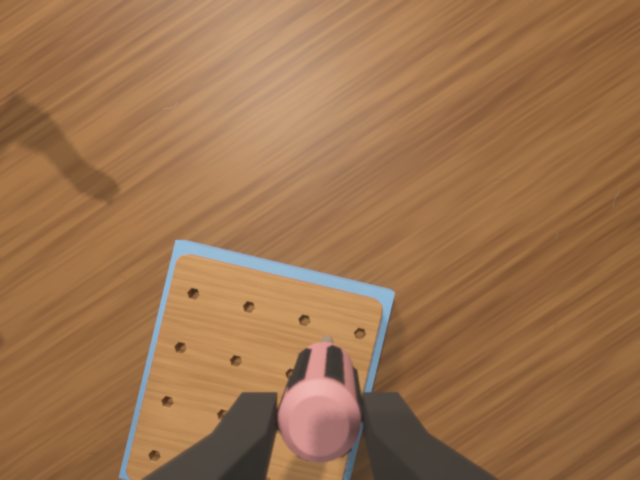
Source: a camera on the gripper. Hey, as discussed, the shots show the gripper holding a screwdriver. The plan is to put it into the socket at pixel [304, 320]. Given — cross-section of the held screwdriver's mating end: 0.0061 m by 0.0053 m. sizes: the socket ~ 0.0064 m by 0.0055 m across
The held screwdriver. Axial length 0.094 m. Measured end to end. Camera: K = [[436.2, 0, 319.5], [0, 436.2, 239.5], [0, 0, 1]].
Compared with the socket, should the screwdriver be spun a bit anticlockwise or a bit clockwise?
clockwise
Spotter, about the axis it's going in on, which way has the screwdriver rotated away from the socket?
Counterclockwise
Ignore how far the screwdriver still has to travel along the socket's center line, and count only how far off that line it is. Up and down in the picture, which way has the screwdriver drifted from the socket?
Down
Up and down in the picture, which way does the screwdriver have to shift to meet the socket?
Up
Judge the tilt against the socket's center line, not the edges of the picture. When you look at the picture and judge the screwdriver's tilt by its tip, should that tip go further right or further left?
The tip should go further left.
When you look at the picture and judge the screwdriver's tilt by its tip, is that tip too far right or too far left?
The tip is too far right.
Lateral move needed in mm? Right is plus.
-11.2 mm
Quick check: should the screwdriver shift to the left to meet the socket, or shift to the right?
It should shift to the left.
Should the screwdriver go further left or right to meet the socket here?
left
